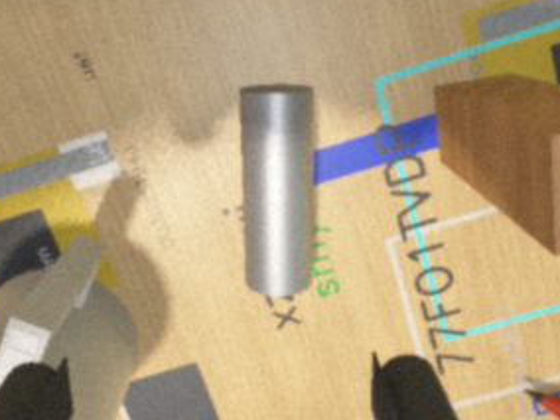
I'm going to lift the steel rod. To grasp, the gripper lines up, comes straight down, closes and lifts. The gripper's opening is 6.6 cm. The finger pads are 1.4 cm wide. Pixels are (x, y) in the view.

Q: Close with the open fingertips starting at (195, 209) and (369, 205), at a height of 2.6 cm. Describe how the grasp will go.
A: It slips out of the fingers as they lift.
